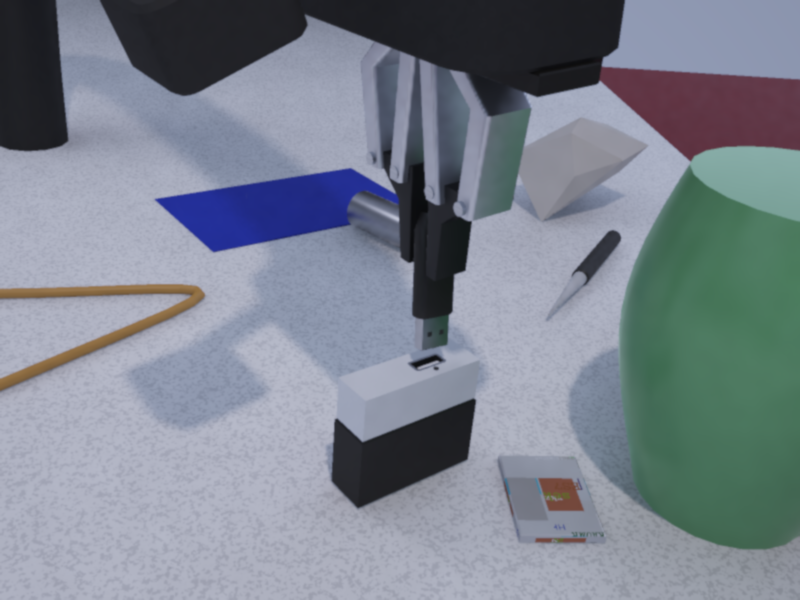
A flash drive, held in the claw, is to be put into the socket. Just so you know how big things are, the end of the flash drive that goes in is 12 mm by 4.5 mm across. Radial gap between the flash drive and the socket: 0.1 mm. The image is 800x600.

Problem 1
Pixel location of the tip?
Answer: (431, 346)

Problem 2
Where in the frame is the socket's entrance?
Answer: (427, 362)

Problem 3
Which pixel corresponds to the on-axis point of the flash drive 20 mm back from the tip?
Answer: (433, 292)

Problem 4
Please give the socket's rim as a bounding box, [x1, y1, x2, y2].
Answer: [409, 354, 444, 369]

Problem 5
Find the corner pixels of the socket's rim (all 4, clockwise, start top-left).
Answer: (409, 363), (435, 354), (444, 360), (417, 369)

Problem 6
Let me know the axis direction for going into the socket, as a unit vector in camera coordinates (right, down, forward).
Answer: [-0.08, 0.88, 0.47]

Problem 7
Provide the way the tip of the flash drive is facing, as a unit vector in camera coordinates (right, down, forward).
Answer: [-0.03, 0.96, 0.28]

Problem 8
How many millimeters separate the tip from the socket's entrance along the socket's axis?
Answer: 6.9 mm

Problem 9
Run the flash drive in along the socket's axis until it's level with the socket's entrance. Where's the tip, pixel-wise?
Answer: (429, 362)

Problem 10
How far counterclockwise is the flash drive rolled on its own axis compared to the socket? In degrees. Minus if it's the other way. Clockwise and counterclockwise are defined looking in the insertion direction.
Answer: -2

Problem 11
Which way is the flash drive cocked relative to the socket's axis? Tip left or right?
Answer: Right

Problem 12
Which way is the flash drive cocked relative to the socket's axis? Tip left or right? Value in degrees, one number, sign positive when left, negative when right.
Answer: -4

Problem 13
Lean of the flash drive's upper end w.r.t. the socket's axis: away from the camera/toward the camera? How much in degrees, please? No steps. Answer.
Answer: Away, 11°

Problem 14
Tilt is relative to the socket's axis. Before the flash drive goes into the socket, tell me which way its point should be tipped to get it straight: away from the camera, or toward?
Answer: Away
